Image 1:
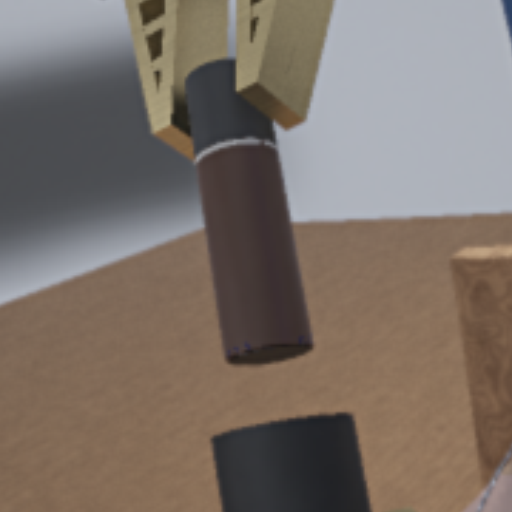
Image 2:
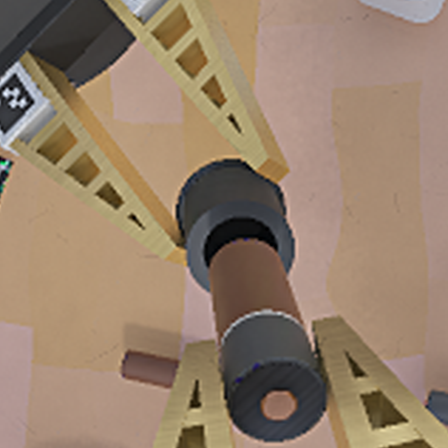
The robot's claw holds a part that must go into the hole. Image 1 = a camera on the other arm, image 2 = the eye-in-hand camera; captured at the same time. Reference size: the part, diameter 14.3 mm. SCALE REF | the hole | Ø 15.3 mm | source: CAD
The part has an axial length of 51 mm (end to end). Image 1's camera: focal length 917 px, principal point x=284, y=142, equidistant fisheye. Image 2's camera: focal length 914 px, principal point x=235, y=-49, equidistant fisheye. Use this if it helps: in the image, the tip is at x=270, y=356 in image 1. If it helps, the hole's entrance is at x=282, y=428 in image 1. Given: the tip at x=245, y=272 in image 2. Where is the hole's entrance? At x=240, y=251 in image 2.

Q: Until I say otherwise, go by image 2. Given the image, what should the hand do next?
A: It's lined up and straight, so push it straight in.
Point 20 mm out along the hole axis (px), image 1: x=261, y=305
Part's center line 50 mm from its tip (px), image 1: x=224, y=77
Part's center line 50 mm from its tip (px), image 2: x=278, y=402
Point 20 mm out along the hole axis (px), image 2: x=250, y=289
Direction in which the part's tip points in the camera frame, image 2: [-0.08, -0.04, 1.00]
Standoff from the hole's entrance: 11.5 mm
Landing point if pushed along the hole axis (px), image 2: x=240, y=251
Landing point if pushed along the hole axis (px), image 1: x=282, y=428
